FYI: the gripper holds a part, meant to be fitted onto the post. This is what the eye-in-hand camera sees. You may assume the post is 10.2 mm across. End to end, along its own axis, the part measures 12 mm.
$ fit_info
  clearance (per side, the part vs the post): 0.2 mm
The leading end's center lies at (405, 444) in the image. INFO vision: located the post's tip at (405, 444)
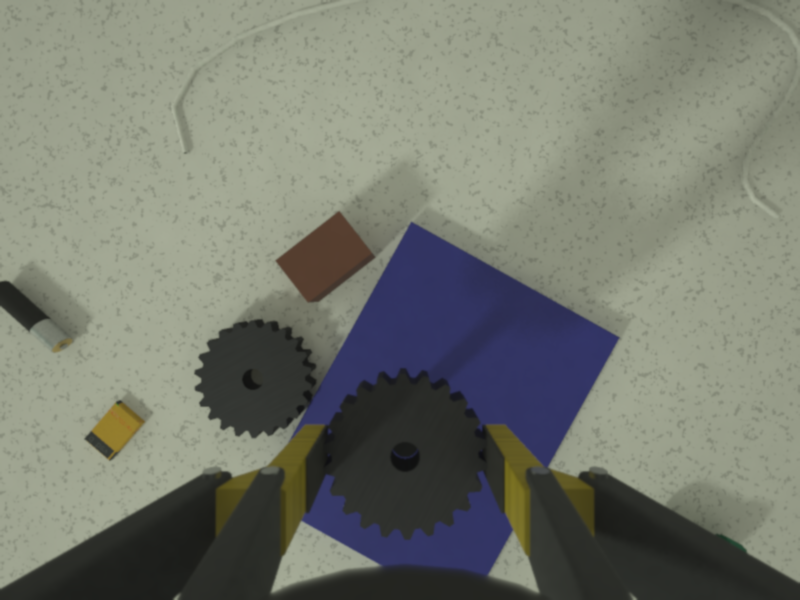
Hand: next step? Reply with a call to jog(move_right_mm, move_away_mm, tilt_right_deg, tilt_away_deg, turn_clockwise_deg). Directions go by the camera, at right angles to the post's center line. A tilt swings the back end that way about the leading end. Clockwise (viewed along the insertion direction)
jog(0.0, 0.0, 0, 0, 0)
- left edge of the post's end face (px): (391, 444)
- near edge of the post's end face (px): (405, 430)
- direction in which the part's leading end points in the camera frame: [0.00, 0.00, 1.00]
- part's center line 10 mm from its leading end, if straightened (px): (405, 454)
